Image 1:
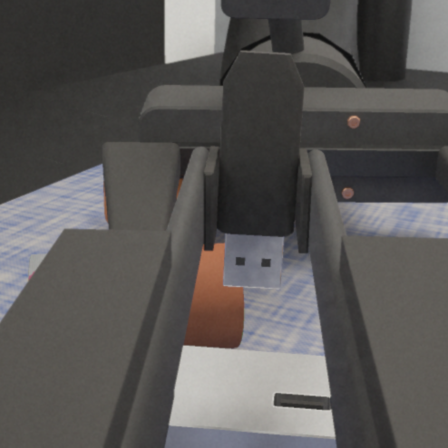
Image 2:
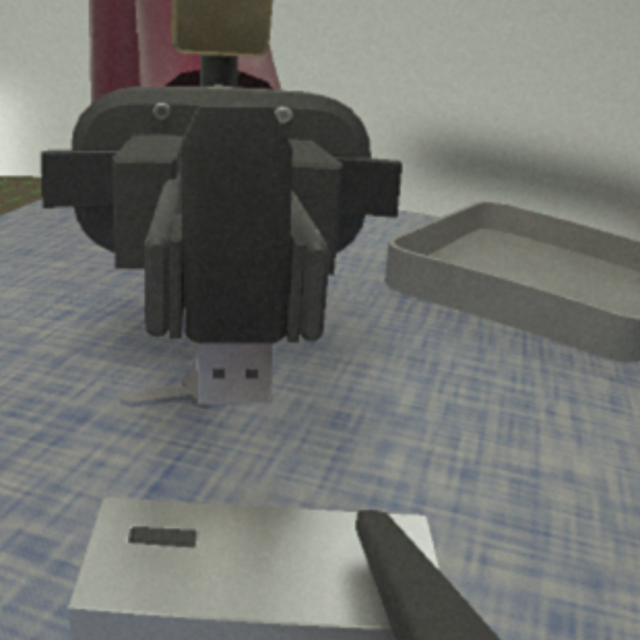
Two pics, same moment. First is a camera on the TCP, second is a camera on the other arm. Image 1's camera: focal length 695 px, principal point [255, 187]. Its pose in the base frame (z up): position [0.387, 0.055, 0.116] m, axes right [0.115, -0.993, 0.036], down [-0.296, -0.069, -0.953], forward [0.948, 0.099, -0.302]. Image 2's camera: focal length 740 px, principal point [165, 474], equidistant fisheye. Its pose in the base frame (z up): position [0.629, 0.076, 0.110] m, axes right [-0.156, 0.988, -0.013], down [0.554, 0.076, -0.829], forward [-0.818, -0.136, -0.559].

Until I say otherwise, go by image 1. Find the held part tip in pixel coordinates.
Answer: [251, 283]
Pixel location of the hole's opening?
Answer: [302, 401]
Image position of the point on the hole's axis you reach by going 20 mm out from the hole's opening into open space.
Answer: [307, 322]
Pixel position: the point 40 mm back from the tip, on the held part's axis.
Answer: [263, 93]
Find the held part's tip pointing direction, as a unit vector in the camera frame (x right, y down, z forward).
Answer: [-0.06, 0.97, 0.24]
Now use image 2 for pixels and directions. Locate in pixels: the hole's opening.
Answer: [162, 536]
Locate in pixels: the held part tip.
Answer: [234, 396]
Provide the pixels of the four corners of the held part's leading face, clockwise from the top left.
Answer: [198, 389], [269, 390], [271, 404], [198, 404]
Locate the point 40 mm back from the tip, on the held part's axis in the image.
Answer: [236, 158]
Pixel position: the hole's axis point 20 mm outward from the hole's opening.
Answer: [161, 445]
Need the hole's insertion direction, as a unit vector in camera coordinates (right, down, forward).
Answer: [0.01, 0.83, 0.56]
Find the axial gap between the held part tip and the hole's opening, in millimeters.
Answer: 29.1 mm
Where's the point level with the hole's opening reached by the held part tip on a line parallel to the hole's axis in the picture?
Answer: [228, 534]
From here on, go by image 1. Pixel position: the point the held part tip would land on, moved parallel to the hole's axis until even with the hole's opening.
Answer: [247, 402]
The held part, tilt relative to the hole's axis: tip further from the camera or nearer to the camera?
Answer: Nearer
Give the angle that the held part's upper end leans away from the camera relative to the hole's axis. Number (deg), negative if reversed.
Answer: 3.7
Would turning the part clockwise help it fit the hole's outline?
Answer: Yes.
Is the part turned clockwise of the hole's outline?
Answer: No.
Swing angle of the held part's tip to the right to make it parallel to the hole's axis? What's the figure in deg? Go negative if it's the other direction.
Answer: 1.0
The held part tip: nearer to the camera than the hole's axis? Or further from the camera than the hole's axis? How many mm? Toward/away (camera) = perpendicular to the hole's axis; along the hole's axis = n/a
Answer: Nearer, 1.7 mm
